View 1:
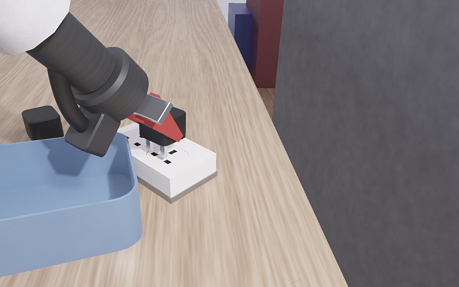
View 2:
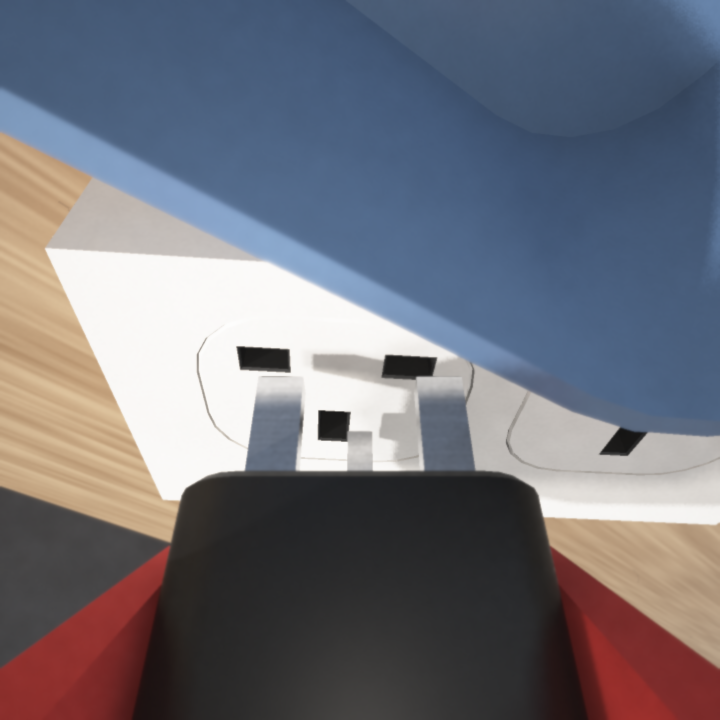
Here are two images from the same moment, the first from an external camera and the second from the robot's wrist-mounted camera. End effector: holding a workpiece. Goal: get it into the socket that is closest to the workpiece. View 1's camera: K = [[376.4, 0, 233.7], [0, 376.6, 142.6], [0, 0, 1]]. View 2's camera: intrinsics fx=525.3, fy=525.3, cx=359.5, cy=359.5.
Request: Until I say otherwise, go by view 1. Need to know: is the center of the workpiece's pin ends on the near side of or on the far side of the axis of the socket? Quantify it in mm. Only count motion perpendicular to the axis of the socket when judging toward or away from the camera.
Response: 1.8 mm to the far side
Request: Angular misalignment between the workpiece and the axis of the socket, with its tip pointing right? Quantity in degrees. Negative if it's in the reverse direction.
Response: -2
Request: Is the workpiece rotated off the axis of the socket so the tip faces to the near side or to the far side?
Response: near side
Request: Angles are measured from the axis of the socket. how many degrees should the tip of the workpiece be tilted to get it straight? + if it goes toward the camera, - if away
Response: -3°
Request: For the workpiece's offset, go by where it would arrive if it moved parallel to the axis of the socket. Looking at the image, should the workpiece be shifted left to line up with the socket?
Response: No
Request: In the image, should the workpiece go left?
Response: No
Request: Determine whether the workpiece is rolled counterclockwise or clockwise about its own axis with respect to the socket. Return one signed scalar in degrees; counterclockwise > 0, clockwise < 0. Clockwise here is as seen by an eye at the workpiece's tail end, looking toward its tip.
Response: 4
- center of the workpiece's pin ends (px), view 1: [163, 150]
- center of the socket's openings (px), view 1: [167, 154]
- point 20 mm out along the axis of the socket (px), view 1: [166, 138]
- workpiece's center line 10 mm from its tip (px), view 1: [163, 142]
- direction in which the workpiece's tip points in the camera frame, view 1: [-0.06, 0.89, 0.45]
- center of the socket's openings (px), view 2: [334, 401]
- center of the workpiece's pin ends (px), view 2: [359, 417]
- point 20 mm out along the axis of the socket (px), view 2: [328, 515]
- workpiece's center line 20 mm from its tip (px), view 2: [359, 545]
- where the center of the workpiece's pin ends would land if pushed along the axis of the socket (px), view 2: [360, 393]
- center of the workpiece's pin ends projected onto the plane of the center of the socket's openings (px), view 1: [163, 154]
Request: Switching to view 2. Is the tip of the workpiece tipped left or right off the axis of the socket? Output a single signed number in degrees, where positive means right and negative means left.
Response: -1
